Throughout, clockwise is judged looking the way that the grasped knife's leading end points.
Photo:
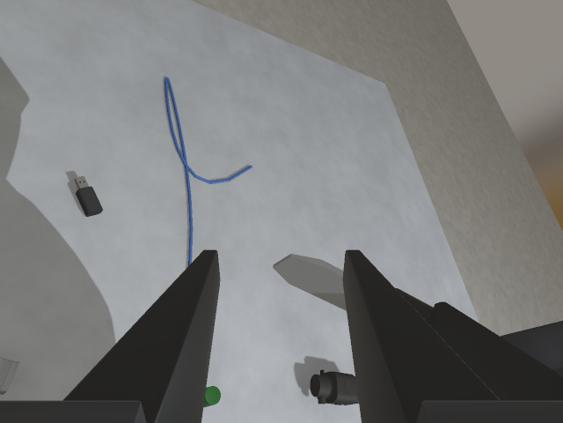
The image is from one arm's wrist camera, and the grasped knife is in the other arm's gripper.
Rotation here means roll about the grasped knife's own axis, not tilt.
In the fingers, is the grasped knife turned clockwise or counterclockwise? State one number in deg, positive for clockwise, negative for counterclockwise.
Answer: 0
